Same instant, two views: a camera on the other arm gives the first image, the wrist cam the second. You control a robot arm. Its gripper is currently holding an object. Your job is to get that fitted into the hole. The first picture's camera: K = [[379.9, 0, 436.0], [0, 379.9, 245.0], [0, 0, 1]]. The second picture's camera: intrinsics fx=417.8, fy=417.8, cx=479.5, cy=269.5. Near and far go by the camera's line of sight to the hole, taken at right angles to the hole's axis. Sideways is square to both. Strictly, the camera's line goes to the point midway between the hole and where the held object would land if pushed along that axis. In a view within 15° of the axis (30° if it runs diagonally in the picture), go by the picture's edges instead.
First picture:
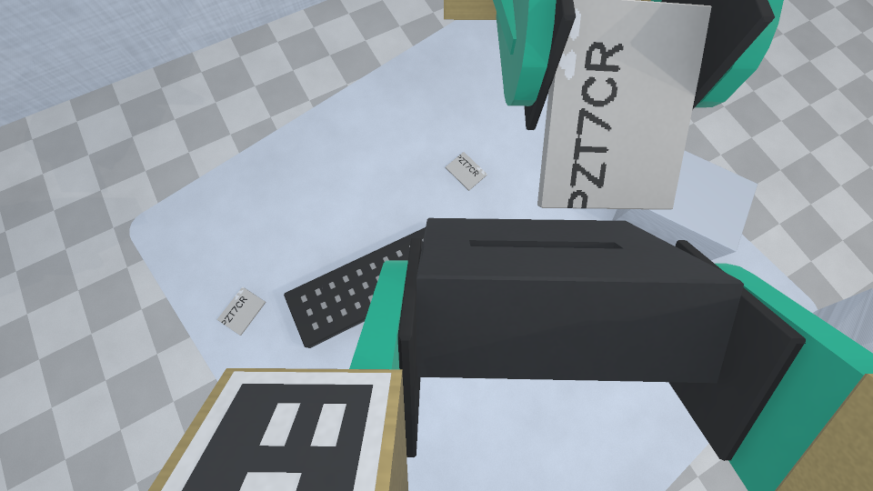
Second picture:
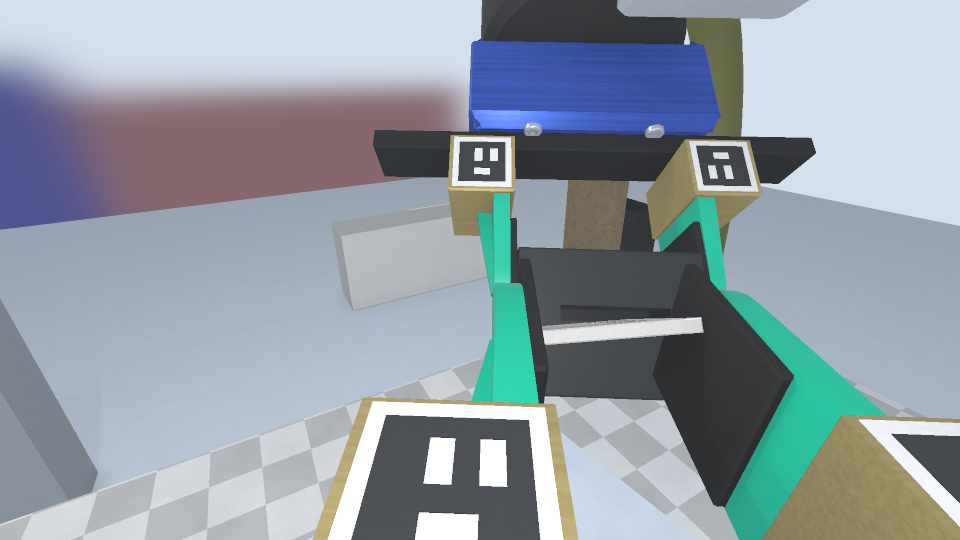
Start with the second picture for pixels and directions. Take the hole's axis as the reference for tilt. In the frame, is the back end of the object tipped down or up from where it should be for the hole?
down

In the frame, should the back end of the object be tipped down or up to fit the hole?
up

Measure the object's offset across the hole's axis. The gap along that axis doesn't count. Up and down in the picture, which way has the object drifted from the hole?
Down

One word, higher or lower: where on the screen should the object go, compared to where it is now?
higher

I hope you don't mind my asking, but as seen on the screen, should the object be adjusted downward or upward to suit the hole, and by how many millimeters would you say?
Upward, 3.3 mm

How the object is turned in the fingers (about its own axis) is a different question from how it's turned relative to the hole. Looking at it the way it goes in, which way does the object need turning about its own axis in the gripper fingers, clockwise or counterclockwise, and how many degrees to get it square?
7° clockwise

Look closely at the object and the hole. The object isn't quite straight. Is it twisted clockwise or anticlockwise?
anticlockwise

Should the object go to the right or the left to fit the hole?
It should go to the right.

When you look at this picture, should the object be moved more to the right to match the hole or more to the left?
right
